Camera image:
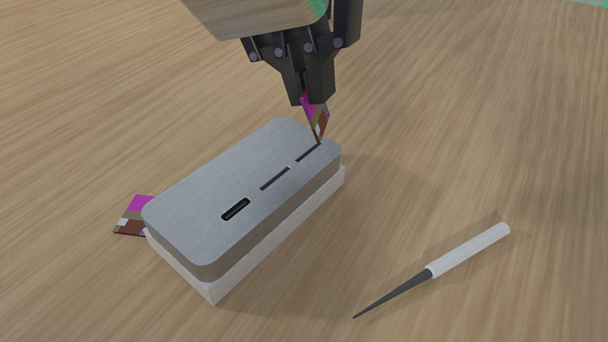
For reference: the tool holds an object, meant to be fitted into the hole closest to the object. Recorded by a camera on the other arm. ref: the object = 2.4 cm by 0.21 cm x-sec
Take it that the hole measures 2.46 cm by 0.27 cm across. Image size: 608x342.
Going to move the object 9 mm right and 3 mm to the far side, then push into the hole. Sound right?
Not yet. That move goes the wrong way. Tilt the object's top 19° right, pivoting on its lower end. Roll it 23° clockwise, as seen from its top. Move the object 9 mm left and 3 mm to the far side. Then push it straight in.
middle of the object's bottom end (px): (323, 129)
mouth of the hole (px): (308, 151)
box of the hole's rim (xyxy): [294, 141, 322, 162]
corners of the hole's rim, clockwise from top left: (294, 160), (319, 141), (322, 142), (298, 162)
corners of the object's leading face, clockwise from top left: (326, 116), (330, 115), (320, 143), (317, 143)
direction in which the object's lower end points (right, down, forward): [0.32, 0.66, 0.68]
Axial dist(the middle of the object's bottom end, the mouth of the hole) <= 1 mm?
no
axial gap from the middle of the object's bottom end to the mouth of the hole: 21 mm
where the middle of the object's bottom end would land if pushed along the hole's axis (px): (322, 155)
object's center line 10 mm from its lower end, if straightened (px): (324, 115)
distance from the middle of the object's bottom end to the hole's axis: 9 mm
